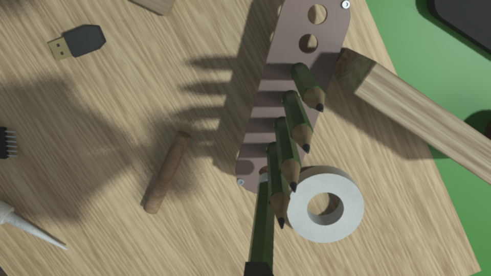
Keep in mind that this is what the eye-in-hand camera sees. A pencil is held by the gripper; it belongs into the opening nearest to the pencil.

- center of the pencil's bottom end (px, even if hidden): x=267, y=180
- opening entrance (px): x=267, y=174
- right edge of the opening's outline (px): x=276, y=173
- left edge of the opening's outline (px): x=258, y=174
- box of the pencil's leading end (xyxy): [260, 173, 274, 186]
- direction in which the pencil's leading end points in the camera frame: [0.08, -0.29, 0.95]
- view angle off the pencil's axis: 22 degrees
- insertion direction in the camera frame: [0.04, -0.31, 0.95]
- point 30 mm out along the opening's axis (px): x=267, y=194
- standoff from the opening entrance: 21 mm
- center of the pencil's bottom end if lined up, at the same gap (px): x=267, y=188
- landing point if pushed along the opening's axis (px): x=266, y=166
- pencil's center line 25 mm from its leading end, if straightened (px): x=267, y=199

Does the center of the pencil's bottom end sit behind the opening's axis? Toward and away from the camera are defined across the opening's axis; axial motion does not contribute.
no

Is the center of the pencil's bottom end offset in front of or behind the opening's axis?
in front
